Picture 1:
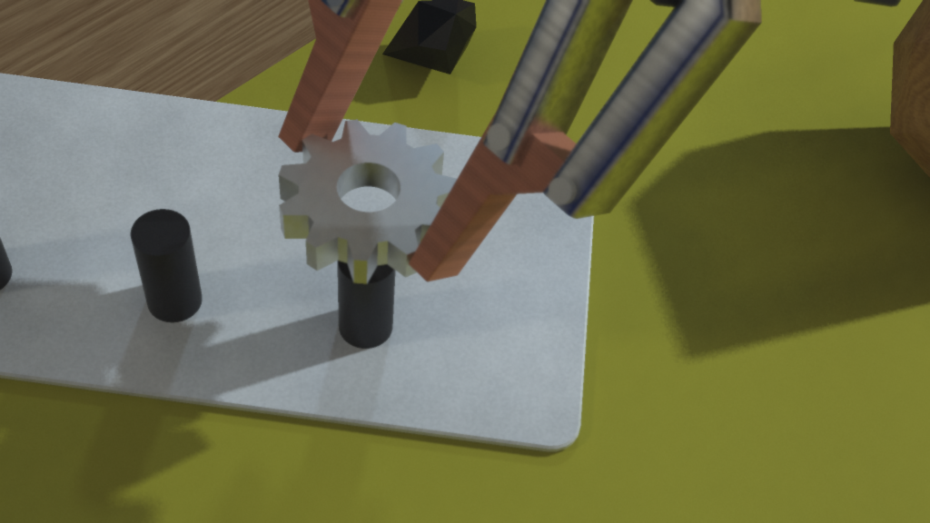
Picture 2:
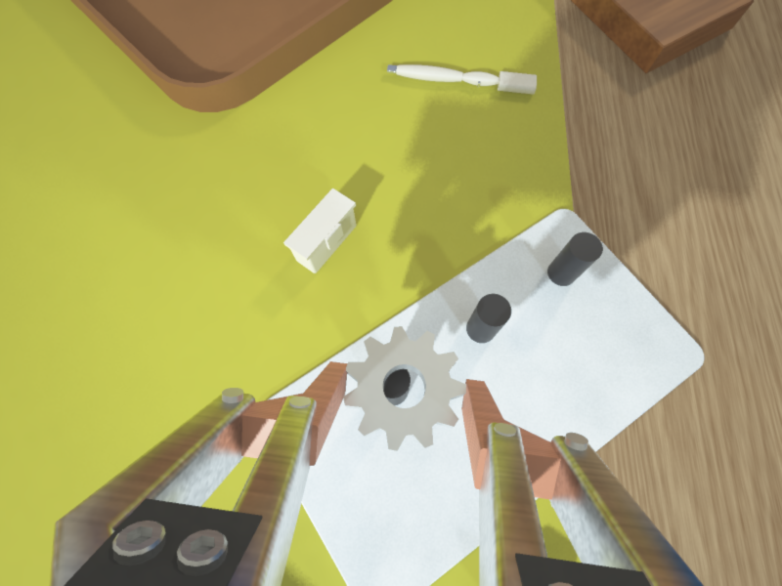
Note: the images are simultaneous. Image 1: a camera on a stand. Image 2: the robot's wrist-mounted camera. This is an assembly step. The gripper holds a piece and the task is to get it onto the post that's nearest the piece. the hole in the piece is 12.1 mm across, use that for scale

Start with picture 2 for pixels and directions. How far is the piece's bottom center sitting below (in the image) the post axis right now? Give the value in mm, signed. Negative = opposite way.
4.1

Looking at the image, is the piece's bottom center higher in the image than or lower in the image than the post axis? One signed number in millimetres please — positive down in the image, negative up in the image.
4.1
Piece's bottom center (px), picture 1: (368, 210)
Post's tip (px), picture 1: (366, 259)
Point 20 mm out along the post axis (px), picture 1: (367, 196)
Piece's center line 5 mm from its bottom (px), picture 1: (368, 194)
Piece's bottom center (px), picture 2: (404, 389)
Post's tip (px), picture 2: (392, 379)
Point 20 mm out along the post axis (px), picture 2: (391, 368)
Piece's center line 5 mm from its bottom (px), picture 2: (404, 387)
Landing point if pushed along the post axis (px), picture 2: (403, 392)
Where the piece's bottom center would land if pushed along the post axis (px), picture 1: (367, 237)
